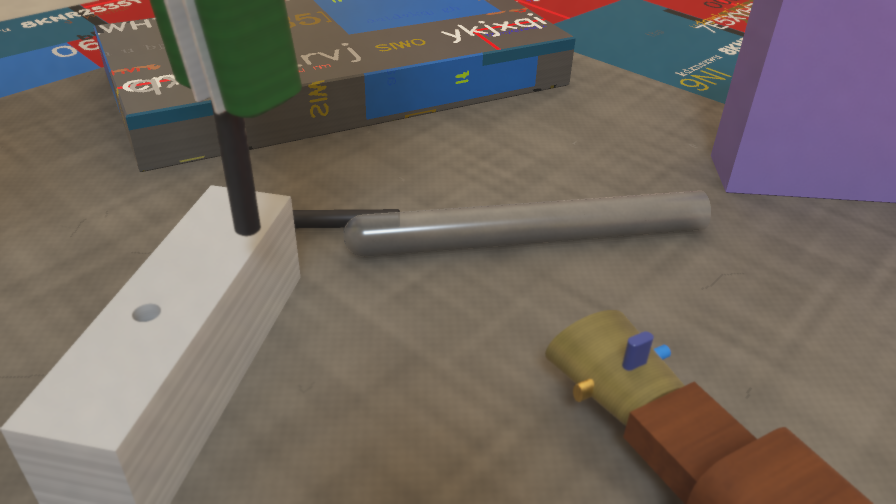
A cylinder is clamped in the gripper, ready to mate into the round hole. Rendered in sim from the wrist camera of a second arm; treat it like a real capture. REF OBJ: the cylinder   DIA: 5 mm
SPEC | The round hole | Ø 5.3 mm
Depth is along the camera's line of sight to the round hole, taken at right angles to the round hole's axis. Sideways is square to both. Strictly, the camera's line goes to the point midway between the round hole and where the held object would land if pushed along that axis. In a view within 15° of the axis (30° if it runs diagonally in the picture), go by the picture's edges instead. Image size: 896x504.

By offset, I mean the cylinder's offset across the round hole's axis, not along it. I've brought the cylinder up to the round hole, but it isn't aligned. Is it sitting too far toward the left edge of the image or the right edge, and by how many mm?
The right edge, 21.4 mm

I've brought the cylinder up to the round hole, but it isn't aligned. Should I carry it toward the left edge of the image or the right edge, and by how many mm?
The left edge, 21.4 mm

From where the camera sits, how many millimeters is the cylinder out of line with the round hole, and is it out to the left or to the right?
21.4 mm, to the right

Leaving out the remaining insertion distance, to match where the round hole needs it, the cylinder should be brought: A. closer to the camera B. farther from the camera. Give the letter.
A

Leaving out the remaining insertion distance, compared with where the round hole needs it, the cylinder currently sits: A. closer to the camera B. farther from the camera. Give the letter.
B
